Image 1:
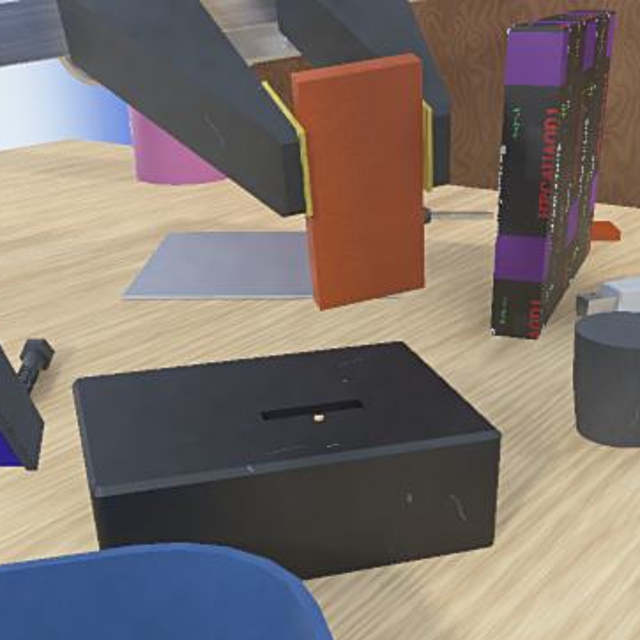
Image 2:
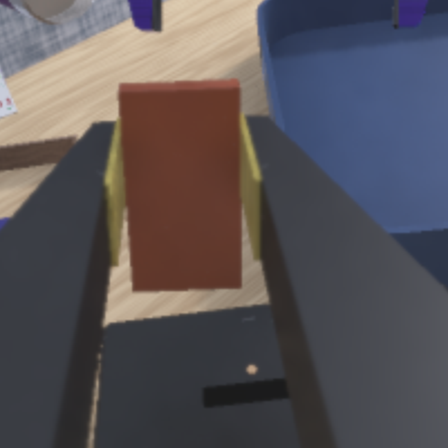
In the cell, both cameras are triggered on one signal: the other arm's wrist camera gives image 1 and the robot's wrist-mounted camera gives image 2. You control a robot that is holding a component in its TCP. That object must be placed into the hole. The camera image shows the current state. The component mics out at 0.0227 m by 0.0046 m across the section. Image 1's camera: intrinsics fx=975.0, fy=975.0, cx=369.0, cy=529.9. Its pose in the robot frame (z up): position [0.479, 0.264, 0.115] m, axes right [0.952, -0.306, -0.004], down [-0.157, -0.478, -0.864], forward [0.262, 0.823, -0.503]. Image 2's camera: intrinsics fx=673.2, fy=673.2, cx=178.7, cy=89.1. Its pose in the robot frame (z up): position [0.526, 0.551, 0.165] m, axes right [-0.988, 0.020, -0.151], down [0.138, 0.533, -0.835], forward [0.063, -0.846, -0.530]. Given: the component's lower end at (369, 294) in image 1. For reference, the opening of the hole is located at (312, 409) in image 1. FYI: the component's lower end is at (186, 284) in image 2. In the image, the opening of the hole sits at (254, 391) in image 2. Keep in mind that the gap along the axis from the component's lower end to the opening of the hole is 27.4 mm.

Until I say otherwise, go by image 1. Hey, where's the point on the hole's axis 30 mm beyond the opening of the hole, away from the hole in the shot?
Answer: (307, 276)
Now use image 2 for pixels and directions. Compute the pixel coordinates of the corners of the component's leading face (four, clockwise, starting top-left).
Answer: (133, 279), (239, 275), (241, 289), (132, 293)
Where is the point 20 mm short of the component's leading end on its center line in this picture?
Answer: (183, 200)
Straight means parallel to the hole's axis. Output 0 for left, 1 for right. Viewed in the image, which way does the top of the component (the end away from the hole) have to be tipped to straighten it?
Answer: 0
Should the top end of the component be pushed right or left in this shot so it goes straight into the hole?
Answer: Left.
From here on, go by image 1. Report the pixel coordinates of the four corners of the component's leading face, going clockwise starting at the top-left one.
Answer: (313, 300), (416, 278), (424, 288), (320, 311)
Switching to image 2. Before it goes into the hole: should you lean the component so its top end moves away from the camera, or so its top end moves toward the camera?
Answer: toward
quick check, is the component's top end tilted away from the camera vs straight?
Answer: yes
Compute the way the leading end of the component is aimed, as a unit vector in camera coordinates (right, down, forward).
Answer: [0.04, 0.94, 0.35]
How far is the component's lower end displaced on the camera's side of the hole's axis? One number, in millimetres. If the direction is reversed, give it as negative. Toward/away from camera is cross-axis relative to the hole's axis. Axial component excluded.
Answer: -9.0
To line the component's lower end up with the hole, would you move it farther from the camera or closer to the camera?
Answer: closer
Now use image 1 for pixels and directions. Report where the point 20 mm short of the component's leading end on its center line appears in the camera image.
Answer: (364, 201)
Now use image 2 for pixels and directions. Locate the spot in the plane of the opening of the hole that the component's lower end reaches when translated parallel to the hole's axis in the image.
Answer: (203, 364)
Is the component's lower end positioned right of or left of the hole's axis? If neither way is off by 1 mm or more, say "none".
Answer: left
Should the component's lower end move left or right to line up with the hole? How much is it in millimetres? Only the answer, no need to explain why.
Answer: 10.2 mm right
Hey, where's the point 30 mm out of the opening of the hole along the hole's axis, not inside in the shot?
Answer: (240, 300)
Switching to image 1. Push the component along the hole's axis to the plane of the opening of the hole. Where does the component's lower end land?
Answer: (370, 417)
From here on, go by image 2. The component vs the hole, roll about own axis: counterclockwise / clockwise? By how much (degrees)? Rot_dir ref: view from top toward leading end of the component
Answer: 0.4 deg counterclockwise
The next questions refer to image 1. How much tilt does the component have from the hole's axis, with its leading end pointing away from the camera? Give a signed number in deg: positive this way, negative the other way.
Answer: +13.2
